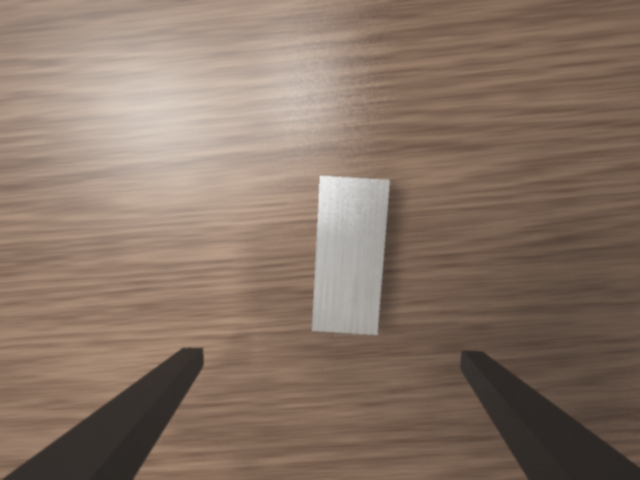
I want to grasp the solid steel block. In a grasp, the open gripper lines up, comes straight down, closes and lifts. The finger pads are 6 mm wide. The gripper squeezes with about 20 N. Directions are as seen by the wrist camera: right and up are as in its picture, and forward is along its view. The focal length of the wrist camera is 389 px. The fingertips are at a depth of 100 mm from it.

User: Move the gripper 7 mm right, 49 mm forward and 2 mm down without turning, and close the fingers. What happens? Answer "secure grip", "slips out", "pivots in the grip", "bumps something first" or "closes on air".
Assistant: secure grip

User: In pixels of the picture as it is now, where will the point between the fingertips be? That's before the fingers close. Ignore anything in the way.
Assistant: [344, 324]

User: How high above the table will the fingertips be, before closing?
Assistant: 5 mm

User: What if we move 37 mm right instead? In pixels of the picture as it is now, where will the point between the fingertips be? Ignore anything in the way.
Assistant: [473, 357]
